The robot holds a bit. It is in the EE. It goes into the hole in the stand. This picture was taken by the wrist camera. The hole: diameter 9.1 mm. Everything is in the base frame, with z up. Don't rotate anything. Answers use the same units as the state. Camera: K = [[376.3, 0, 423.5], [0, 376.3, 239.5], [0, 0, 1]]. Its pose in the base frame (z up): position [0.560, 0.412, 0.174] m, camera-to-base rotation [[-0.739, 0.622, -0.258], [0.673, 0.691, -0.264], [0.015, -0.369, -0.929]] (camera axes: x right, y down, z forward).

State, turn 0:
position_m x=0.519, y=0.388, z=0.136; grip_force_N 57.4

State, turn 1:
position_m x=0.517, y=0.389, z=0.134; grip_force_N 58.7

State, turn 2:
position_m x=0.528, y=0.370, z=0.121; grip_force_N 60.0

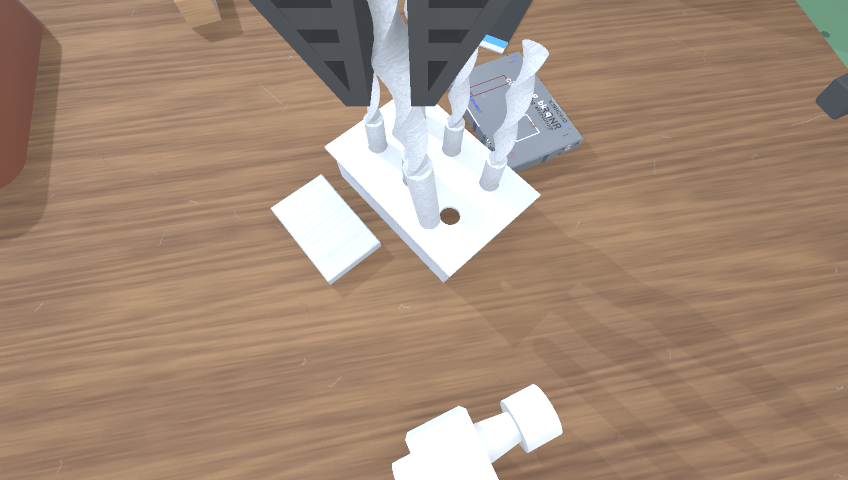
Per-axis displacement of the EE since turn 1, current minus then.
x=0.011, y=-0.019, z=-0.013

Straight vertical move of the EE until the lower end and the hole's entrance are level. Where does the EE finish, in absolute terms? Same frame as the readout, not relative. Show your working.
Now at x=0.528, y=0.370, z=0.121
Move by x=0.000, y=0.000, z=-0.016
x: 0.528 + 0.000 = 0.528
y: 0.370 + 0.000 = 0.370
z: 0.121 - 0.016 = 0.105
So: x=0.528, y=0.370, z=0.105
